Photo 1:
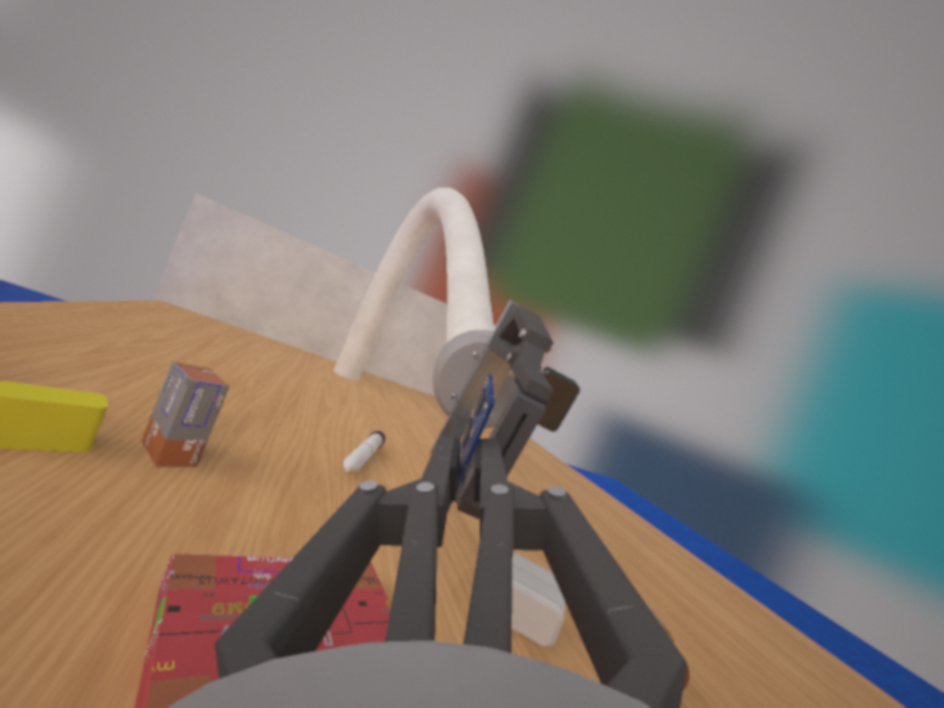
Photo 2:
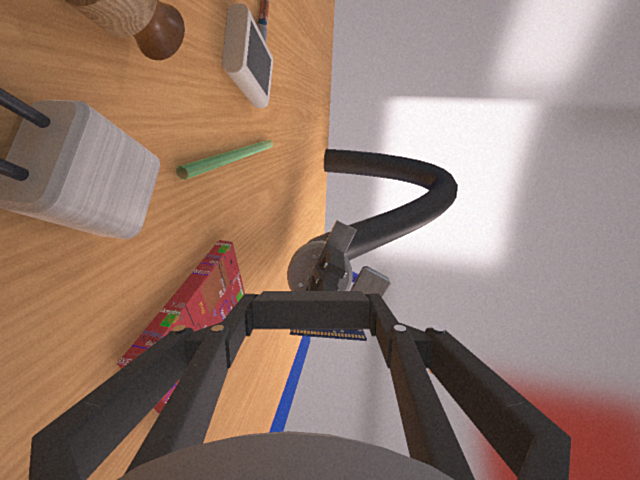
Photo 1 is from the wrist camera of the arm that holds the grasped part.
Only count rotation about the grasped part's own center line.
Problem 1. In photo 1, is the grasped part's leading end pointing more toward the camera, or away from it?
Away

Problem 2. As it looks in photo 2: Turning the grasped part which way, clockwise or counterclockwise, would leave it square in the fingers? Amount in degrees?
Clockwise, 21 degrees
